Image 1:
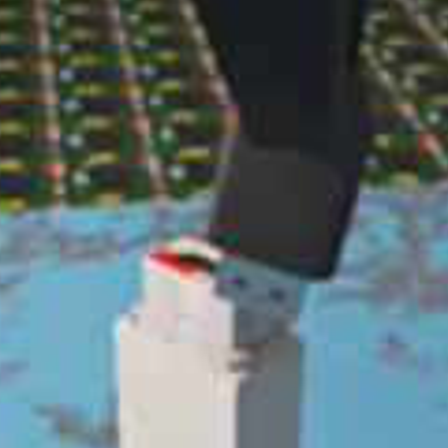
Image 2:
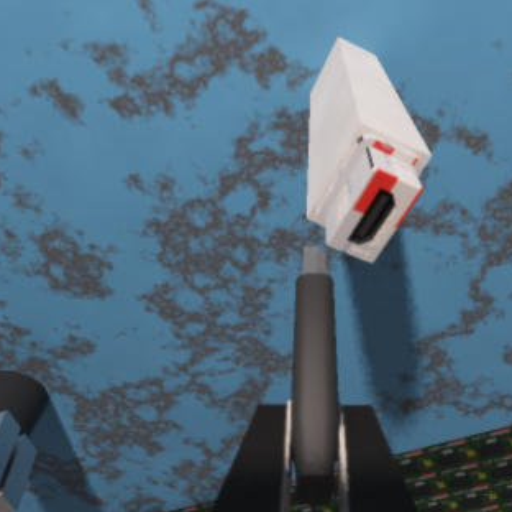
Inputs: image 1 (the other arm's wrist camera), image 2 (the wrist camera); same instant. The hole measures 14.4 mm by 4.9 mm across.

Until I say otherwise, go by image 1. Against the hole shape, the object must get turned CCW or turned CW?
CW
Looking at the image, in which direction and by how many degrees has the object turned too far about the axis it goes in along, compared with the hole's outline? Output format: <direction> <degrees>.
counterclockwise 26
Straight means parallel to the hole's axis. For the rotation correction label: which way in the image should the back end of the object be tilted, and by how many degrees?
Left, 11°
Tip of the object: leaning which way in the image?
Left
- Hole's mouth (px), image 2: (373, 219)
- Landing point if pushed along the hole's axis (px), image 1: (256, 312)
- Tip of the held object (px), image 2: (314, 266)
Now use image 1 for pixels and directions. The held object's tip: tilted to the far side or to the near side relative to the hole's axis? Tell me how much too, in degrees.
Far side, 3°
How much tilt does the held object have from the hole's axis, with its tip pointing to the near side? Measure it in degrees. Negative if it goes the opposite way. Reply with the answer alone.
-3
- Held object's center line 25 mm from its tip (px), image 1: (293, 163)
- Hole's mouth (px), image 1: (209, 266)
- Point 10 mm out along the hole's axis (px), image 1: (209, 212)
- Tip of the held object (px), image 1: (256, 304)
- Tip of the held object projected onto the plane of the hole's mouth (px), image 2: (314, 262)
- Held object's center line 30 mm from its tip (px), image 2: (314, 419)
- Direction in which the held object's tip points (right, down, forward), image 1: [-0.16, 0.79, 0.59]
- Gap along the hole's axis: 1.5 mm
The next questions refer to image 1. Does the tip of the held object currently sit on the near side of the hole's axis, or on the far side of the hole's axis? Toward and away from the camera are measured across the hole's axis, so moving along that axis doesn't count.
Near side
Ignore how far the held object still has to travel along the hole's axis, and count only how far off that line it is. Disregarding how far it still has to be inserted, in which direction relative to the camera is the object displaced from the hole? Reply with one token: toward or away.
toward
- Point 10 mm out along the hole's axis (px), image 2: (379, 250)
